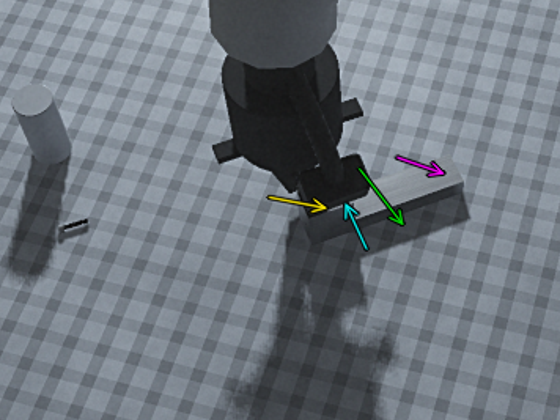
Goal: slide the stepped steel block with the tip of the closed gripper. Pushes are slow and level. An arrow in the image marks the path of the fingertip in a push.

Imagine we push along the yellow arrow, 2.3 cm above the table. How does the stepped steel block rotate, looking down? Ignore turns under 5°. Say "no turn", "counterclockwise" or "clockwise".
counterclockwise

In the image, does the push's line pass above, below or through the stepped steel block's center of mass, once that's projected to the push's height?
Below it

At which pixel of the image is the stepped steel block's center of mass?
[365, 200]

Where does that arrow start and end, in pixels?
From [269, 197] to [325, 207]
